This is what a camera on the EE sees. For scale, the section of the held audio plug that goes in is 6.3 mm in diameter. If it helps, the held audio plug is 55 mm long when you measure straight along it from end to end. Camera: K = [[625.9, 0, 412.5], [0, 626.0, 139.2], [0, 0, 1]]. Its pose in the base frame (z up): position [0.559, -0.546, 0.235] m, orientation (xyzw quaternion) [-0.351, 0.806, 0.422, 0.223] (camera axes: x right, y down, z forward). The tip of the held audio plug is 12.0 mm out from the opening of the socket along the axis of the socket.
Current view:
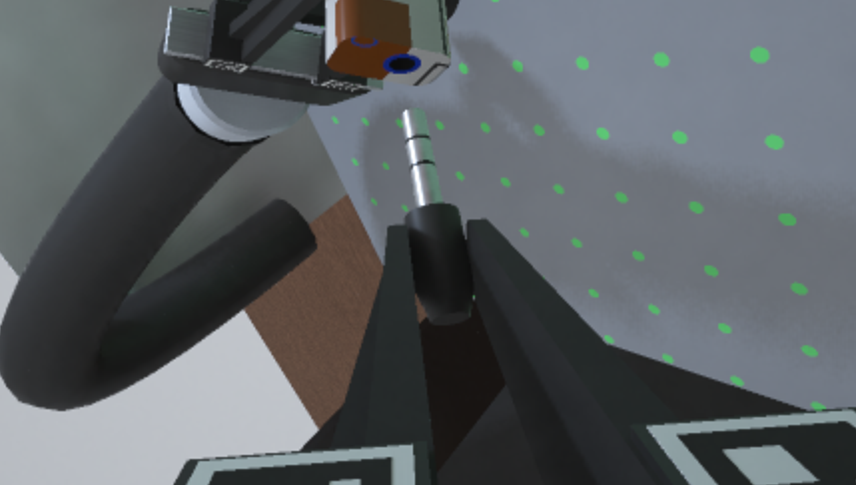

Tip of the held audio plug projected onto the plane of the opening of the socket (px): [409, 72]
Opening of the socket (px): [402, 64]
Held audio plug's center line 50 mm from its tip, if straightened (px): [428, 307]
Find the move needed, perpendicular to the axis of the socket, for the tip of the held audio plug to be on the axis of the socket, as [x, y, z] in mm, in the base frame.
[2.2, -3.4, 2.6]
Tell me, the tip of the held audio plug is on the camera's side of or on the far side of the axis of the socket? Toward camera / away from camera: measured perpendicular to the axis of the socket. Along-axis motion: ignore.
Far side
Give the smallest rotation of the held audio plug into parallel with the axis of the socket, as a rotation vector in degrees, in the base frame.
[-6, 1, -7]
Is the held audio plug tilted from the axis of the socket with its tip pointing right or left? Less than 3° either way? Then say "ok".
Left
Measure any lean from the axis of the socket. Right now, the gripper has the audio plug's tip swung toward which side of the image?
Left
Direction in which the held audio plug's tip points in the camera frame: [-0.15, -0.84, 0.52]
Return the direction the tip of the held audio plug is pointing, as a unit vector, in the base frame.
[0.76, 0.16, -0.63]
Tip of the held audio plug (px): [412, 112]
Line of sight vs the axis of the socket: 59°
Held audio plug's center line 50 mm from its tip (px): [446, 298]
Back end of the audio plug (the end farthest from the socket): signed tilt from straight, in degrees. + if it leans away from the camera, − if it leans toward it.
-8°
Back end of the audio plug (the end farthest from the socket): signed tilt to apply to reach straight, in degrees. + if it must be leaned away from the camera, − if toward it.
8°
